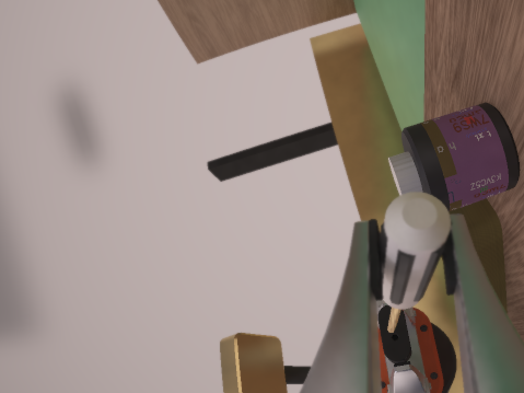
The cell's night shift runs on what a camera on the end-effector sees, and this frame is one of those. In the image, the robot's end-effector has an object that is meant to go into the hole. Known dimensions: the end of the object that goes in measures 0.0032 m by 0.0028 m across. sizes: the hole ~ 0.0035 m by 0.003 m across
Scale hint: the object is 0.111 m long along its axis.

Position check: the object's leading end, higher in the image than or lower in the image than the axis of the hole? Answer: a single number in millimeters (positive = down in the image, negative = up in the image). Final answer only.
2.3

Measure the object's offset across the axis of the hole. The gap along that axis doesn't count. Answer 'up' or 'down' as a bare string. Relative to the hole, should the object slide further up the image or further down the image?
up

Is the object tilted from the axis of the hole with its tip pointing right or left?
Left

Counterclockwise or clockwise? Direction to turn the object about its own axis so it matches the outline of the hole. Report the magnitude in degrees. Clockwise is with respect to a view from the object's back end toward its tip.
Hard to tell from this view: probably between 24° clockwise and 17° counterclockwise. I'd look again from closer, or from another side.

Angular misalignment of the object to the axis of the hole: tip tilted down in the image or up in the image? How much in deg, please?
Down, 1°

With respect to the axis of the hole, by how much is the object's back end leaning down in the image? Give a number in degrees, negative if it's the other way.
-1
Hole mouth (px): (395, 337)
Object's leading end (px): (391, 329)
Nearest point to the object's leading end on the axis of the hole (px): (390, 324)
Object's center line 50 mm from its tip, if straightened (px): (380, 302)
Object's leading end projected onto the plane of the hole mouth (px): (396, 341)
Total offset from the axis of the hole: 2.4 mm
